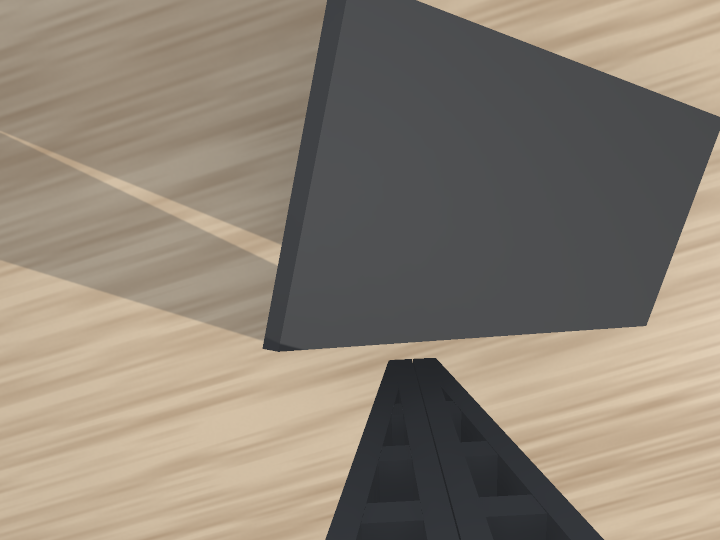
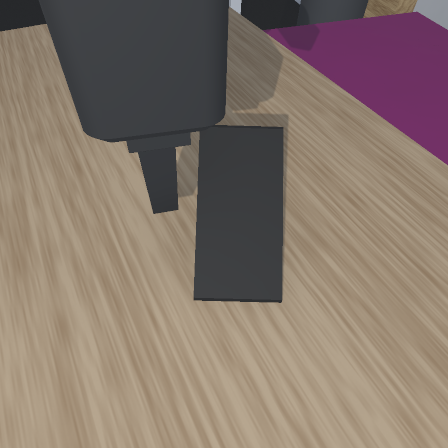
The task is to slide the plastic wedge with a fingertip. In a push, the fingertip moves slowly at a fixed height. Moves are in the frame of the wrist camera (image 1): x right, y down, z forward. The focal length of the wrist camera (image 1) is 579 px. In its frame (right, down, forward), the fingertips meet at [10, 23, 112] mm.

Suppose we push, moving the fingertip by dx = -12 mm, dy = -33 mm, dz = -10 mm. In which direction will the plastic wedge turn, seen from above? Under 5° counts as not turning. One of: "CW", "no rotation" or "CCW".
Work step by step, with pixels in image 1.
The push goes from [413, 391] to [352, 218].
In image 1, it goes mostly up.
The center of mass is at [463, 186].
The push's line passes left of the center of mass.
Pushing up, left of the center of mass, turns it clockwise.
Answer: CW
